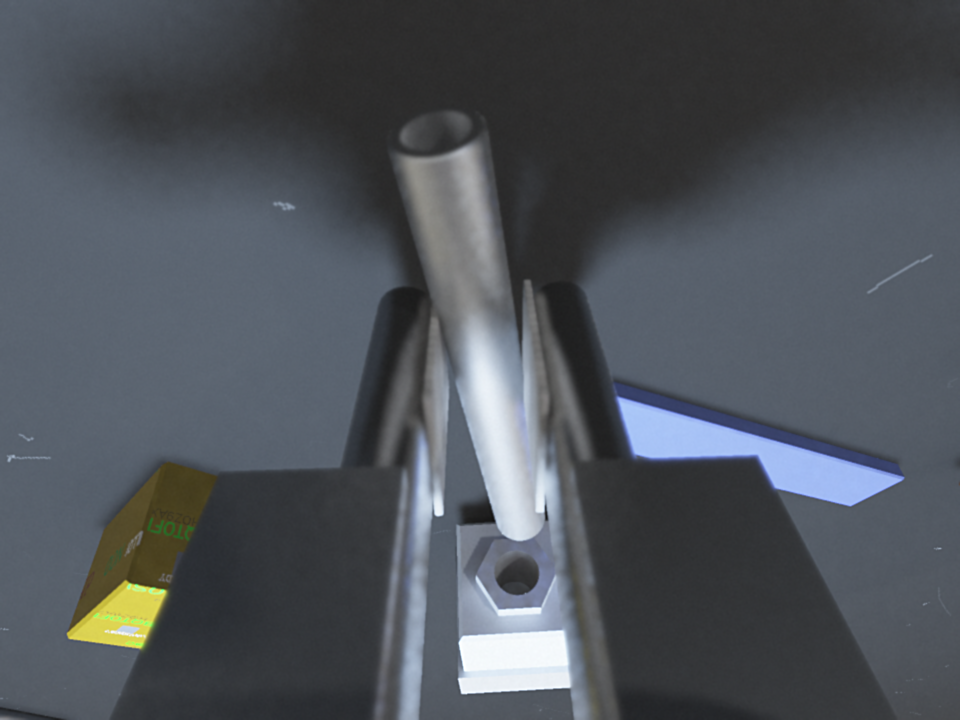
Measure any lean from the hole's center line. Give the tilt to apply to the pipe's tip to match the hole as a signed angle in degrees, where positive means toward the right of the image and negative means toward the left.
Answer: -6.8°
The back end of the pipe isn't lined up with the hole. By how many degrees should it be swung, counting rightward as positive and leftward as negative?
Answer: +6.8°
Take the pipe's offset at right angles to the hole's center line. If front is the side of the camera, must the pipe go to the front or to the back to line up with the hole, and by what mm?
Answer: To the front, 2.1 mm.
